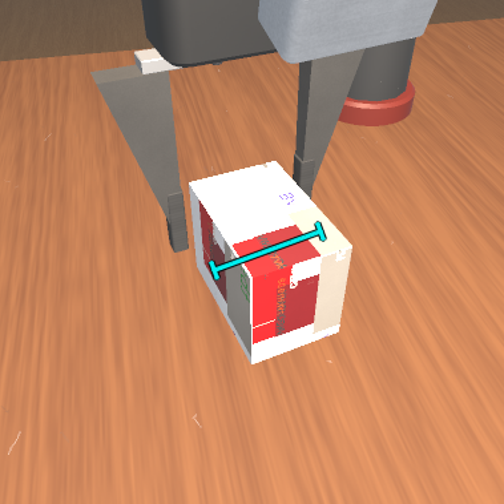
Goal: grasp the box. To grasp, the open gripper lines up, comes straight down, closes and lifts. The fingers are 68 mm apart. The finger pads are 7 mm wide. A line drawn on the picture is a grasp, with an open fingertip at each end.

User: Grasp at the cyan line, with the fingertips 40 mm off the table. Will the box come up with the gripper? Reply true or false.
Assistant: true
